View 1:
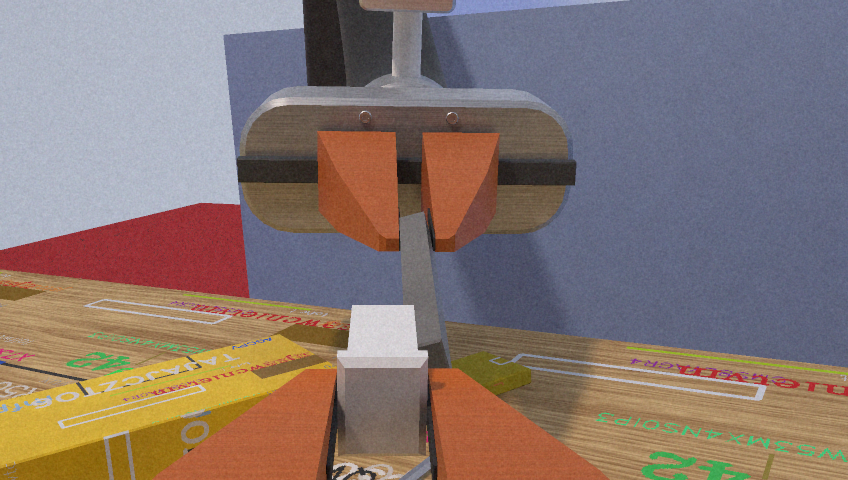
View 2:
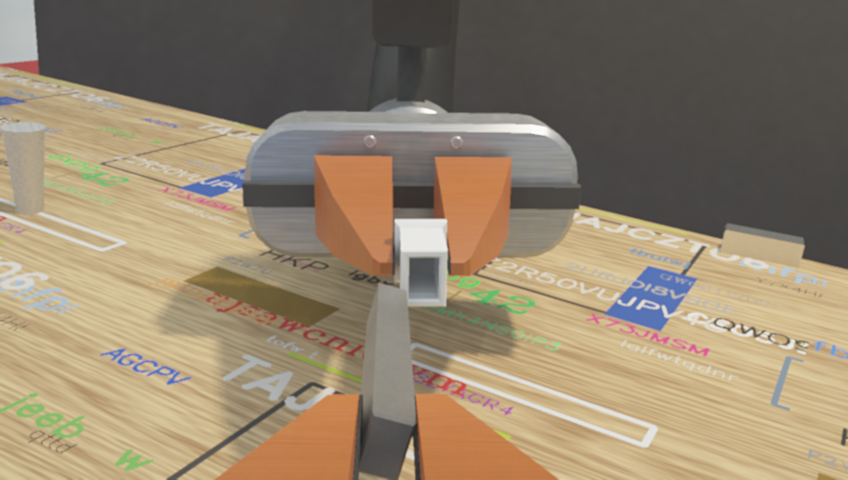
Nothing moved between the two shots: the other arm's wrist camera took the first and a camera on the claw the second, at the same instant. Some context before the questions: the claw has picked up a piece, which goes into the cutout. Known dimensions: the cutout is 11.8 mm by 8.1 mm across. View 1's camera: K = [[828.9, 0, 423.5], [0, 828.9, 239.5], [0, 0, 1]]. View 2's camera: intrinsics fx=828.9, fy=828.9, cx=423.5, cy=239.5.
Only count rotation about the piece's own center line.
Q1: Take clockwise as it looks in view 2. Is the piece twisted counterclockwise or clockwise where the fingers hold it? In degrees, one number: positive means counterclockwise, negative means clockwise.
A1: -15.9

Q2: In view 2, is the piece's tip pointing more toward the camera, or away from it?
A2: away

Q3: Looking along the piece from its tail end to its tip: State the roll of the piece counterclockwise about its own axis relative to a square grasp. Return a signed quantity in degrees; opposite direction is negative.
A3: -15.9

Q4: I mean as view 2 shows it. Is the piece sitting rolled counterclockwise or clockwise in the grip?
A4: clockwise

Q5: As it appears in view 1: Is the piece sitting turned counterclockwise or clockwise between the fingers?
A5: counterclockwise
